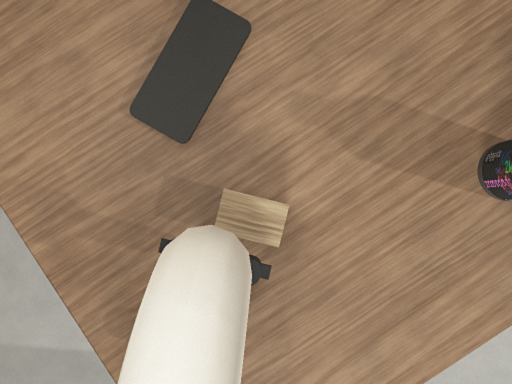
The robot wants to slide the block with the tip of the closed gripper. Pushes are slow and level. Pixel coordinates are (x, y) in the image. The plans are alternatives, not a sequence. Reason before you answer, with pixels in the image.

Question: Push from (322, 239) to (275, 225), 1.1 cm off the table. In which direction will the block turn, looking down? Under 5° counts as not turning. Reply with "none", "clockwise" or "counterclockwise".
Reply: Center of mass: (251, 217)
The line of the push goes through the center of mass.
That leaves almost no lever to turn it.
Answer: none

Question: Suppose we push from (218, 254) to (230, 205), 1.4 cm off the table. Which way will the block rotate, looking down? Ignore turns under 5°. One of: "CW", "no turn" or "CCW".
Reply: Center of mass: (251, 217)
Looking along the push, its line passes 2.5 cm left of the center of mass.
Pushing on the left turns it clockwise.
Answer: CW

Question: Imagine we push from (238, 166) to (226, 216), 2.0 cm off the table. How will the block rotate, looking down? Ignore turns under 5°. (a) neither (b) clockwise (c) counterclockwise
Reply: Center of mass: (251, 217)
Looking along the push, its line passes 2.7 cm right of the center of mass.
Pushing on the right turns it counterclockwise.
Answer: c

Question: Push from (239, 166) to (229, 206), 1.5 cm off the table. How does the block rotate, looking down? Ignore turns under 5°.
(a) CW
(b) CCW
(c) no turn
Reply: Center of mass: (251, 217)
Looking along the push, its line passes 2.6 cm right of the center of mass.
Pushing on the right turns it counterclockwise.
Answer: b

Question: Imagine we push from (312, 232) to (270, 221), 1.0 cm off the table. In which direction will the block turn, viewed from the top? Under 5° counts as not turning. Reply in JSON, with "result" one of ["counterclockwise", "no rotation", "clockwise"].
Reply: Center of mass: (251, 217)
Looking along the push, its line passes 0.1 cm right of the center of mass.
That leaves almost no lever to turn it.
Answer: {"result": "no rotation"}
